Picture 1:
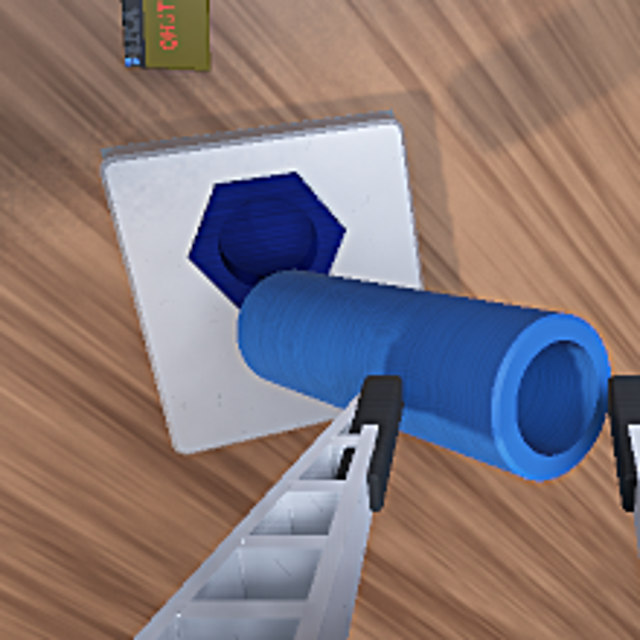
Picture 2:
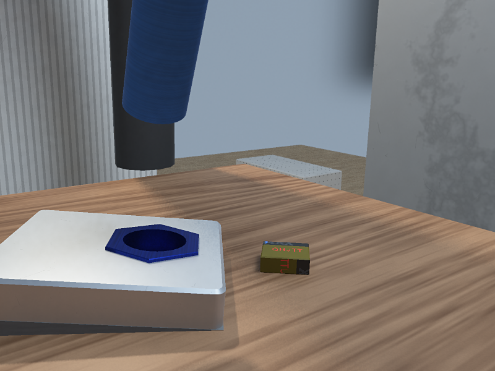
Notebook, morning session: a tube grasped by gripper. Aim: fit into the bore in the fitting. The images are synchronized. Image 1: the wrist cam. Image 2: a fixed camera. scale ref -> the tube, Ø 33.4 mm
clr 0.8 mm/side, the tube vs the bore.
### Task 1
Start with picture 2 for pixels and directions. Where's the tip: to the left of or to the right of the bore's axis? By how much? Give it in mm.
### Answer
Left, 3.7 mm

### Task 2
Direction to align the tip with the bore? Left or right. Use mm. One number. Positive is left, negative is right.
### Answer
-3.7
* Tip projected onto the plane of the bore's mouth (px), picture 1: (270, 253)
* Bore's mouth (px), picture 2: (155, 239)
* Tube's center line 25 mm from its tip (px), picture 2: (161, 62)

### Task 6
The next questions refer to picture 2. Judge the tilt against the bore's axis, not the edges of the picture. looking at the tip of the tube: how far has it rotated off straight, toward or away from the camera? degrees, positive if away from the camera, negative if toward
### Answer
+25°

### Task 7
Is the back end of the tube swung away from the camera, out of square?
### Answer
No
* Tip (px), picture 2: (154, 106)

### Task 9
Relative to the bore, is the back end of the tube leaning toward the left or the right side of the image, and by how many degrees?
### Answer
Toward the right side, 5 degrees
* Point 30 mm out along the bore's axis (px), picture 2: (157, 188)
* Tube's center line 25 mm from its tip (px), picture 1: (337, 339)
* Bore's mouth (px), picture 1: (269, 244)
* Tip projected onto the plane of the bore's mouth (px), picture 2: (148, 239)
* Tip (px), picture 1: (291, 327)
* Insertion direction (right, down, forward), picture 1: [-0.35, -0.33, 0.88]

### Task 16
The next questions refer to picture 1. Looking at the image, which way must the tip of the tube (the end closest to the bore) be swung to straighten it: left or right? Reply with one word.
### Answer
right

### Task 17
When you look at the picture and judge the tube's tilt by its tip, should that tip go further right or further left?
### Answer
The tip should go further right.
